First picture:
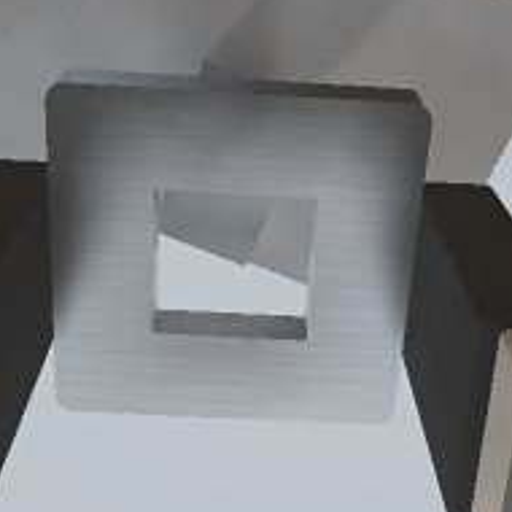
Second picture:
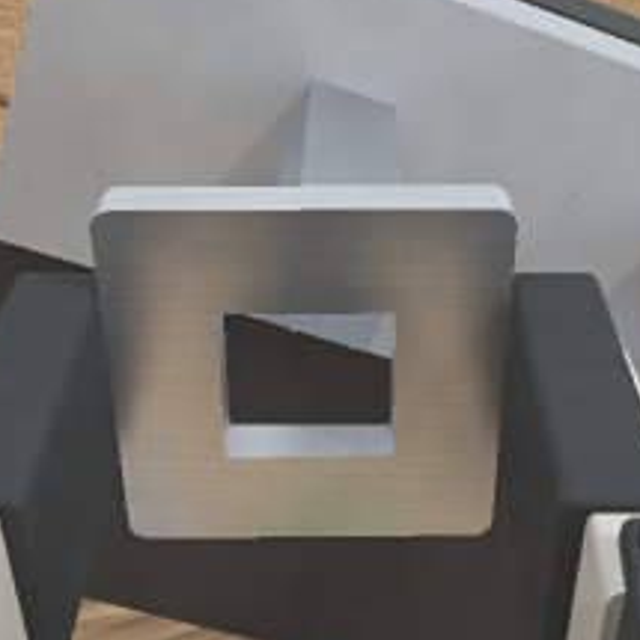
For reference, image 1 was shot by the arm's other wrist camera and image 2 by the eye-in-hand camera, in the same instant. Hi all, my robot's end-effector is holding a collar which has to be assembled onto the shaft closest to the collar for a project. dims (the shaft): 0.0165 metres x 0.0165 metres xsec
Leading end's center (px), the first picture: (234,246)
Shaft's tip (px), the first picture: (217,203)
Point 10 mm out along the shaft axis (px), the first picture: (215,227)
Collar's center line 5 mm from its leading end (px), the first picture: (233,261)
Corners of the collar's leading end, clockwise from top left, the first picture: (55,66), (426,89), (387,399), (65,384)
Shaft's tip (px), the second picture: (333,290)
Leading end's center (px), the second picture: (308,358)
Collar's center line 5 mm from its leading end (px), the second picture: (308,379)
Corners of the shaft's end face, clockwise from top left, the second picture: (297,225), (408,261), (367,351), (261,319)
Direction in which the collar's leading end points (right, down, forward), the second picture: [-0.01, -0.52, 0.86]
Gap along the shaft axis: 17 mm
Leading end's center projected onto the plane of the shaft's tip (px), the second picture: (312,290)
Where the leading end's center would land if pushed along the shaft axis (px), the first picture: (236,204)
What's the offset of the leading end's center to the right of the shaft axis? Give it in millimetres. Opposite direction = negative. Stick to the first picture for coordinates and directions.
+3
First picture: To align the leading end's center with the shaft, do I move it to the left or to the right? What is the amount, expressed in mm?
3 mm left
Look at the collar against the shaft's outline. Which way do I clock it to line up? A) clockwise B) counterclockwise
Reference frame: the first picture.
A
